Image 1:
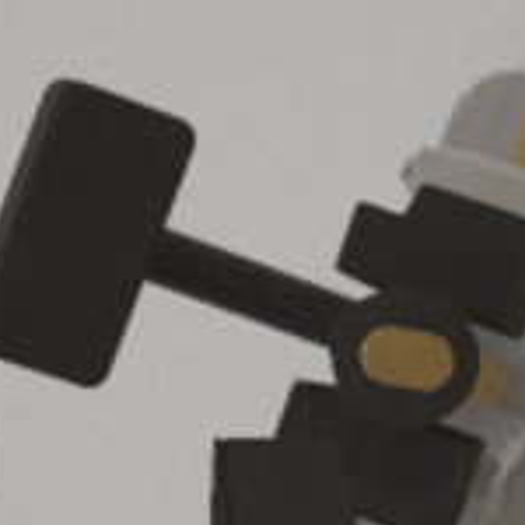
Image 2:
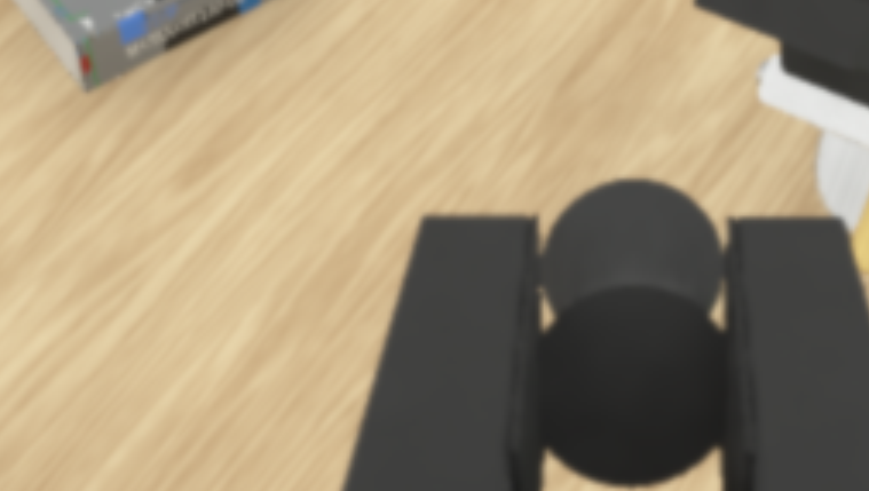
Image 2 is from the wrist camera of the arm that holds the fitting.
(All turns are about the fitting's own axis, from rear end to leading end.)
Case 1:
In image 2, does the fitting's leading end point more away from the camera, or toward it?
Away
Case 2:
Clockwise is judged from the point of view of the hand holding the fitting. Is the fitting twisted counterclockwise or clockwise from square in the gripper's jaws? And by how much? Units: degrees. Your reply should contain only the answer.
Clockwise, 10 degrees
